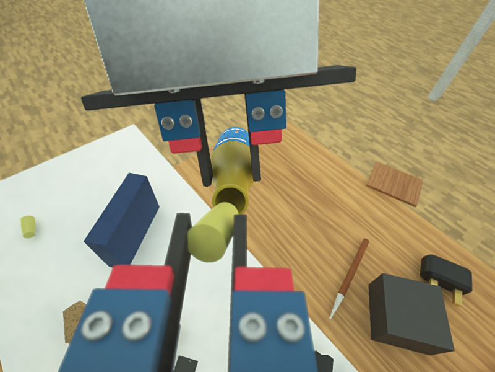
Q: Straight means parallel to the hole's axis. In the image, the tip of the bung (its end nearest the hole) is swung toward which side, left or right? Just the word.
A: right

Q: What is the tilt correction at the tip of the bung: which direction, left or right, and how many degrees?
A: Left, 13°

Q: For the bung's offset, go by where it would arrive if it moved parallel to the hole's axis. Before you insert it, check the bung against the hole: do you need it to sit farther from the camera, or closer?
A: Closer

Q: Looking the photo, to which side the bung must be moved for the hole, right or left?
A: Right
